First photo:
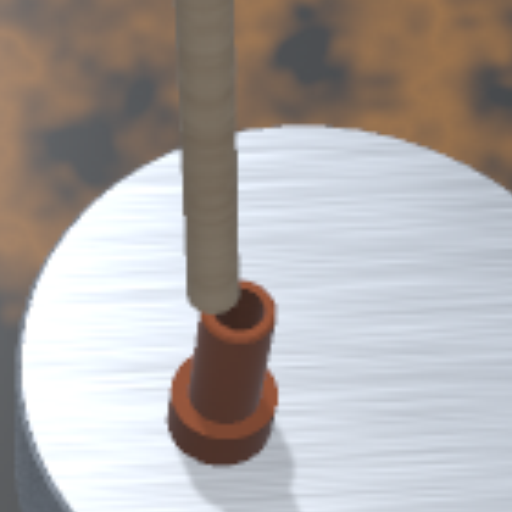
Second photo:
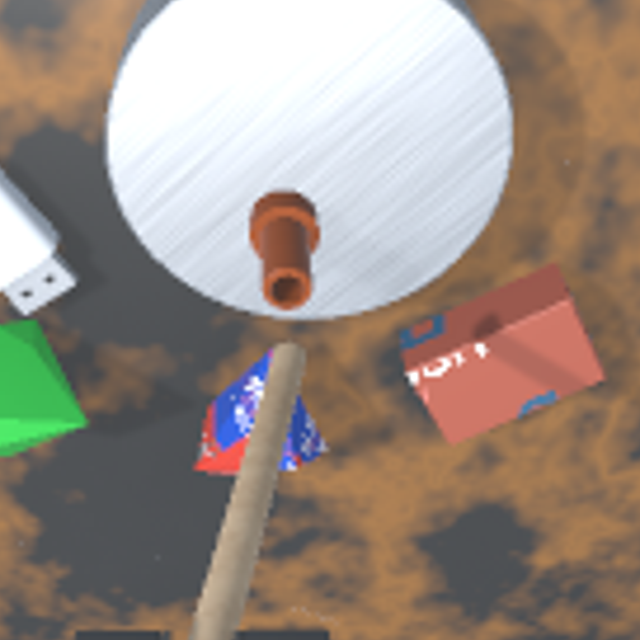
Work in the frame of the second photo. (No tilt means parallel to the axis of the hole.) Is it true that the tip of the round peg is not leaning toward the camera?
Yes
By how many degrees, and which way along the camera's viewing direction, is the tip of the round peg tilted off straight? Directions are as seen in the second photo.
3° away from the camera
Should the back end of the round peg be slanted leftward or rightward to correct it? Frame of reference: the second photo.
It should be slanted rightward.
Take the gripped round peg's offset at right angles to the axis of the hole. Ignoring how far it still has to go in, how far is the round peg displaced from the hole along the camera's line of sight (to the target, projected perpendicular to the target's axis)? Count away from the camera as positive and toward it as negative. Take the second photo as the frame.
+6.1 mm
